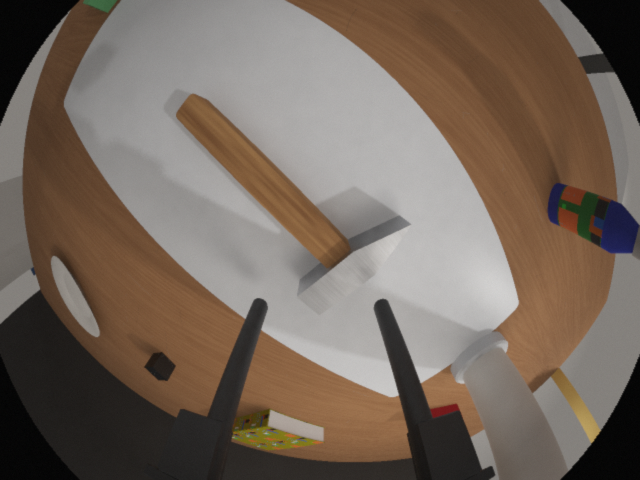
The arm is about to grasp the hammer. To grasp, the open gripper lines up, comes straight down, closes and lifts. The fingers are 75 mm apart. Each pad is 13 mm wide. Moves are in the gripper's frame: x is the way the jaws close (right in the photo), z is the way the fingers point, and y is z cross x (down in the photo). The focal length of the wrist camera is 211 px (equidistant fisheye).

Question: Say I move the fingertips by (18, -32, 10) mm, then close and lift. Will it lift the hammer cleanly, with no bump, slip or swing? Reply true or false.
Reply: true

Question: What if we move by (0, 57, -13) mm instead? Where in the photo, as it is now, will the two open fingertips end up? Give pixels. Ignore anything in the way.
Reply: (275, 365) and (365, 366)

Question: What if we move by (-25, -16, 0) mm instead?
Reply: (232, 283) and (339, 287)
